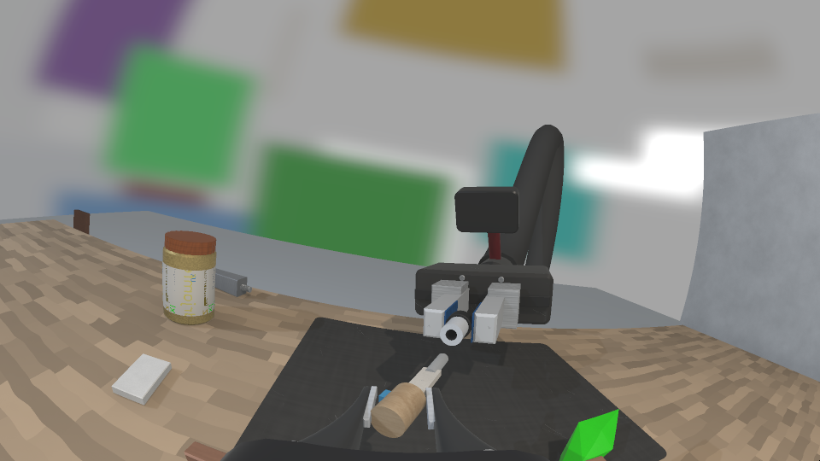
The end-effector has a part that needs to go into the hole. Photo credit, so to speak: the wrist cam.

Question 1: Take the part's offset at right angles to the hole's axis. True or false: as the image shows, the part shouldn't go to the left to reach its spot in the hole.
False
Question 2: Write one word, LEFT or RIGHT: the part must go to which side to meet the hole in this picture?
LEFT
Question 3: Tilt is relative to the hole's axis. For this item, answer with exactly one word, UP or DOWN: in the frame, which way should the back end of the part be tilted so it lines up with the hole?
UP
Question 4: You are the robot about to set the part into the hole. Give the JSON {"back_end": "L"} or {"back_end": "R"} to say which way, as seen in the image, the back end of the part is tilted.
{"back_end": "L"}
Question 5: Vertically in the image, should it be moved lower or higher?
Higher
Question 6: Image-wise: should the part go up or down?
Up
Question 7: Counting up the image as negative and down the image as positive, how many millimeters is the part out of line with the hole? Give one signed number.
+3.3 mm
